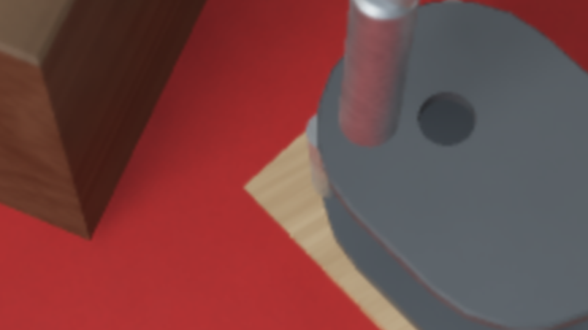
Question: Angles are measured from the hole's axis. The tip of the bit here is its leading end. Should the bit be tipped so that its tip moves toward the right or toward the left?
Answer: Its tip should move toward the right.

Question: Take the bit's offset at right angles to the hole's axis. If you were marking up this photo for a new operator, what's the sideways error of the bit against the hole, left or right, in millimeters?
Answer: Left, 9.1 mm

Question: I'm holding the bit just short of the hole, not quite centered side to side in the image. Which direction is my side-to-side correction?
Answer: Rightward.

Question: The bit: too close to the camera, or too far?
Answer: Too close

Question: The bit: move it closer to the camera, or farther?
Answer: Farther
